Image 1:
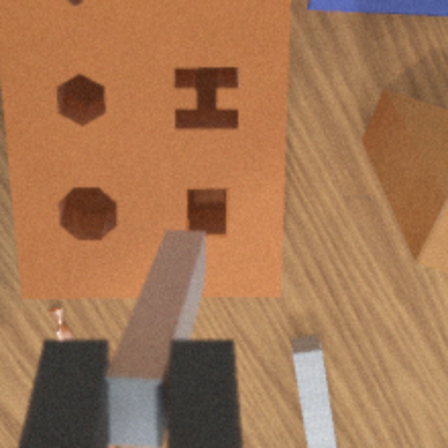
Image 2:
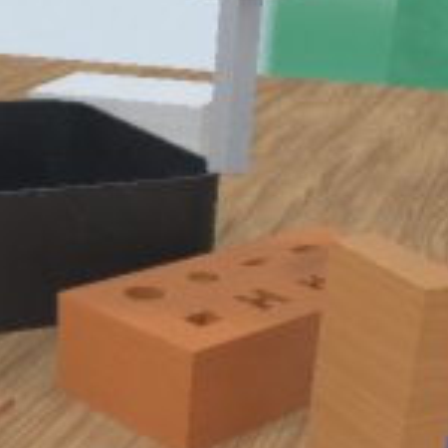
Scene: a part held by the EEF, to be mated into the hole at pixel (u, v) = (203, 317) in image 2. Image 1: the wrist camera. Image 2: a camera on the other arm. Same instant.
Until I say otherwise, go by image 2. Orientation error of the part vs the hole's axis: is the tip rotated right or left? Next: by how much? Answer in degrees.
0 degrees
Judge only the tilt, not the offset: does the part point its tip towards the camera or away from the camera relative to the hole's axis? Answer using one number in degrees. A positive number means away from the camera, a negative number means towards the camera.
-10
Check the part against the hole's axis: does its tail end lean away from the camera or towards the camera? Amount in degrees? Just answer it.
10 degrees away
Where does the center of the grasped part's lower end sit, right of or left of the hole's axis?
Right
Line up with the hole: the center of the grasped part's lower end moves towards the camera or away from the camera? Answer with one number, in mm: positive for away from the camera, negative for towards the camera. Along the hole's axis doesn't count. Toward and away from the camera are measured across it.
-11.5
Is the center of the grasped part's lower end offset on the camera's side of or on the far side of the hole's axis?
Far side
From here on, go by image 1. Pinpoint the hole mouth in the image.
(206, 212)
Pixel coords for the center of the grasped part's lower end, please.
(186, 255)
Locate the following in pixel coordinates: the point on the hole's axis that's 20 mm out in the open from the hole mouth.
(208, 250)
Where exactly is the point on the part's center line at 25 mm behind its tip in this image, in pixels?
(169, 304)
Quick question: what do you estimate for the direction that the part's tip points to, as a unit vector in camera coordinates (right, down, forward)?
[0.11, -0.32, 0.94]
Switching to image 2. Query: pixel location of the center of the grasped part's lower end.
(227, 173)
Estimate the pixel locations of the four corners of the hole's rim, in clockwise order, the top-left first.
(180, 317), (206, 309), (226, 317), (200, 325)
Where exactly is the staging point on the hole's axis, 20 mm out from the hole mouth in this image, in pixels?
(208, 257)
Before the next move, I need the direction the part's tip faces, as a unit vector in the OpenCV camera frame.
[-0.05, 0.96, 0.27]
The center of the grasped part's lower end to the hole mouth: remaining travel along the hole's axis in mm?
43.7 mm
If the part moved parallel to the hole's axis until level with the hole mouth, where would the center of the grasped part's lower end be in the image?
(217, 305)
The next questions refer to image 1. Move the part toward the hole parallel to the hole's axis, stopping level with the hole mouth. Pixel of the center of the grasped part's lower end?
(186, 169)
